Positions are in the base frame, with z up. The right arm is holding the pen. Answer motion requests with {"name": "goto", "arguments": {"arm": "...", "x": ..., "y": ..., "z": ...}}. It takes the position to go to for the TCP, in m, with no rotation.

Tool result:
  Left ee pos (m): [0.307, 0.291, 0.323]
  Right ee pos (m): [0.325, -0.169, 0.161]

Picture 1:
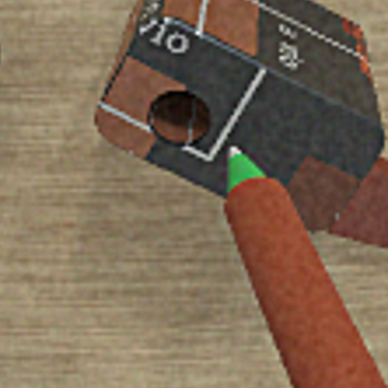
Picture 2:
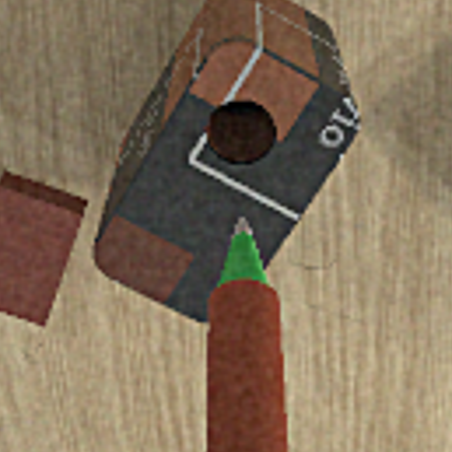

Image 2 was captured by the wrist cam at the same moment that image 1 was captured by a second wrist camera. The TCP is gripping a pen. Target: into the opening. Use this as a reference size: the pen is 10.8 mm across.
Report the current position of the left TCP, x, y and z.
[0.307, 0.291, 0.323]
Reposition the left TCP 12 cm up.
{"name": "goto", "arguments": {"arm": "left", "x": 0.307, "y": 0.291, "z": 0.443}}
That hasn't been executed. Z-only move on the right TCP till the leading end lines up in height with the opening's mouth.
{"name": "goto", "arguments": {"arm": "right", "x": 0.325, "y": -0.169, "z": 0.149}}
